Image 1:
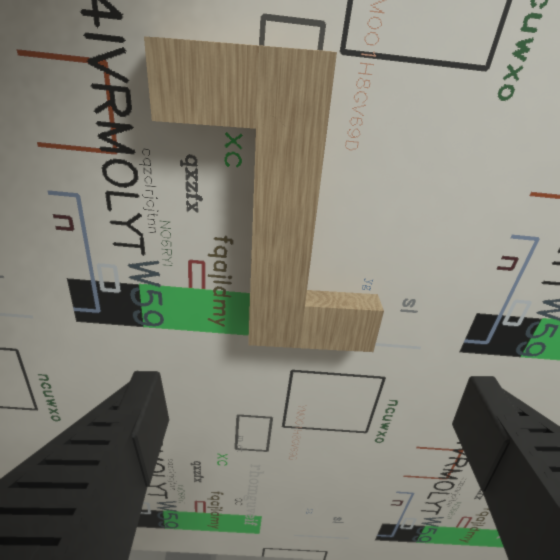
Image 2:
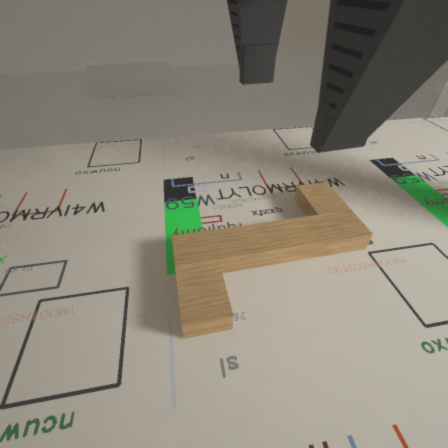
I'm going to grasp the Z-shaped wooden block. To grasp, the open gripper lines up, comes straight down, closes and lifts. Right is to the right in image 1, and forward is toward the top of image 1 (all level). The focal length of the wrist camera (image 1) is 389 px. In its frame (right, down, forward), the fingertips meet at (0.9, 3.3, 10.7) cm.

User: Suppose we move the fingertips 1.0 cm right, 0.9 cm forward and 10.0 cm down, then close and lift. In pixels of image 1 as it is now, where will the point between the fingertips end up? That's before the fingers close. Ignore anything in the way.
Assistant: (320, 224)

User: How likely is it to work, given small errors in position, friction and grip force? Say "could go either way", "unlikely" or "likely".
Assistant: likely

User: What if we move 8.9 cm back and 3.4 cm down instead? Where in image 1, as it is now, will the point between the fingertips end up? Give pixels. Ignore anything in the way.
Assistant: (299, 473)

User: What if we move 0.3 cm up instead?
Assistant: (313, 406)

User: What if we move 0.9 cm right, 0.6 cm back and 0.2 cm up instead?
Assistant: (345, 419)

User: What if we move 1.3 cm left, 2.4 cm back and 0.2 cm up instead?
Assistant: (265, 459)

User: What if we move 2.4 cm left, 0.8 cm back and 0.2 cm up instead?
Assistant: (225, 423)

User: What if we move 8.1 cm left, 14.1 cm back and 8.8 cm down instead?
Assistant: (170, 442)

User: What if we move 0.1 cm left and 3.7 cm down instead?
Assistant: (301, 318)

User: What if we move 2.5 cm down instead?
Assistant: (307, 339)
